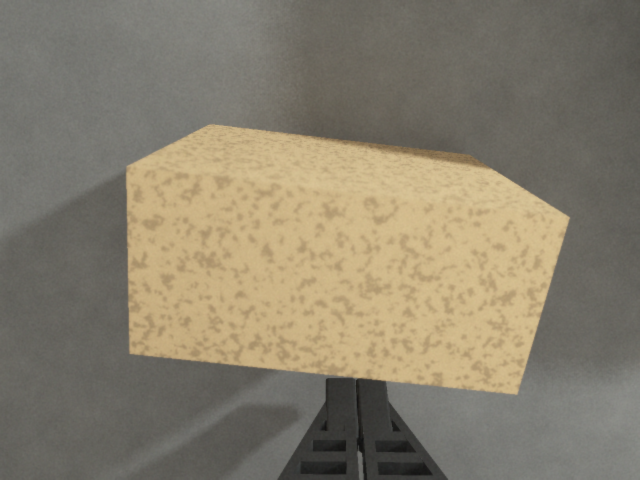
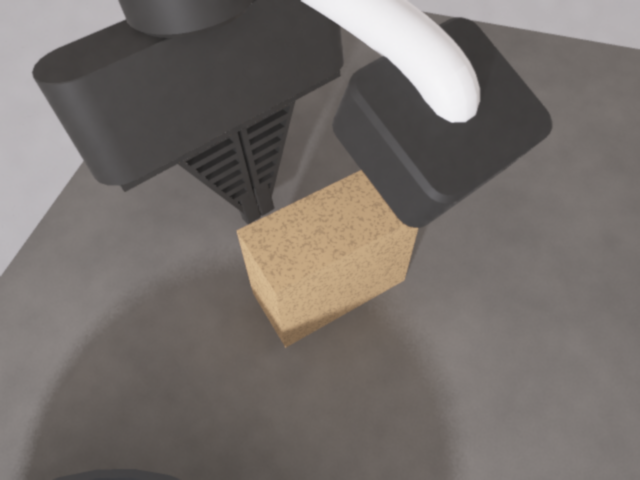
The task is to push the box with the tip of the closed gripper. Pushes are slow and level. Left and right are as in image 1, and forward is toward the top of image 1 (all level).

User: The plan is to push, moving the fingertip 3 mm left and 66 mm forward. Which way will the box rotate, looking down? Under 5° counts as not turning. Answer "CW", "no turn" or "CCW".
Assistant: CCW

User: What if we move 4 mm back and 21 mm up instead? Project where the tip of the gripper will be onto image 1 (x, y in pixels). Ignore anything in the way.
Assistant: (359, 444)

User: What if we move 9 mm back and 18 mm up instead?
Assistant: (356, 448)

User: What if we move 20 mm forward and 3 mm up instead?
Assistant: (357, 338)
